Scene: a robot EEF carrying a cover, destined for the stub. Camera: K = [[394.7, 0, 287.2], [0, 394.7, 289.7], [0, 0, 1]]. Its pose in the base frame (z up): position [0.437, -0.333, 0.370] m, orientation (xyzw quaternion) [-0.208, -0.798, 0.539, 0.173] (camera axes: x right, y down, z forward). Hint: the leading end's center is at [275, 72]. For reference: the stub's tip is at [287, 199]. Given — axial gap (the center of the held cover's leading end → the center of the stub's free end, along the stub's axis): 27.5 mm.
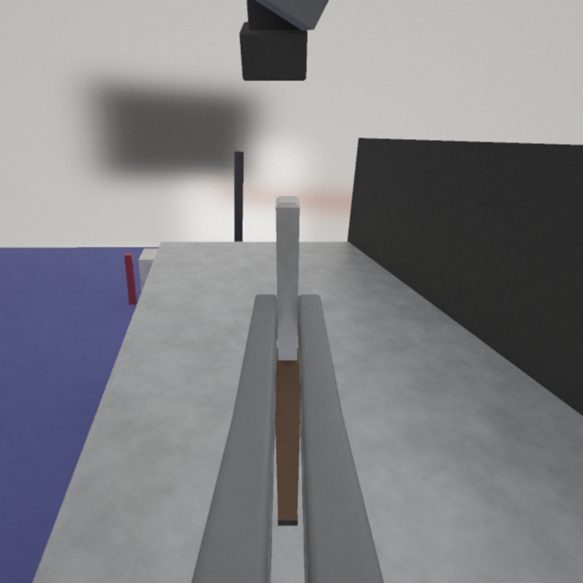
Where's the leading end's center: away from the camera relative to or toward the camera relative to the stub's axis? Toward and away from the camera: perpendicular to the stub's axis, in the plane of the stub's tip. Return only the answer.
away

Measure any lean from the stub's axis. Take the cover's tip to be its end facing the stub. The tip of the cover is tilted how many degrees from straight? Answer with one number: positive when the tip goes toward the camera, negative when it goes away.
-8°

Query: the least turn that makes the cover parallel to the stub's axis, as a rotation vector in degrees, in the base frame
[7, -4, 0]

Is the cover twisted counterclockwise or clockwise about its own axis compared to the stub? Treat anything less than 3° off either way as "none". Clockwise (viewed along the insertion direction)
none

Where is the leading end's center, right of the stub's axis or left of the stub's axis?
left

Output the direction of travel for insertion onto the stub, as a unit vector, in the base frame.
[-0.16, -0.17, -0.97]

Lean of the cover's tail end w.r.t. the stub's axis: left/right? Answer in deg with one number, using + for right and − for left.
0

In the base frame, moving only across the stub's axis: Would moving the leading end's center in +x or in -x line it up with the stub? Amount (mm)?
-x, 0.1 mm

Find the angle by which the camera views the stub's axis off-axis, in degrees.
68°

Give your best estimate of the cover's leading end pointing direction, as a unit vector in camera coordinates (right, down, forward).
[0.00, 0.73, 0.68]

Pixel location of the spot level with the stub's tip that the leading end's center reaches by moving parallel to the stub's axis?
[277, 192]
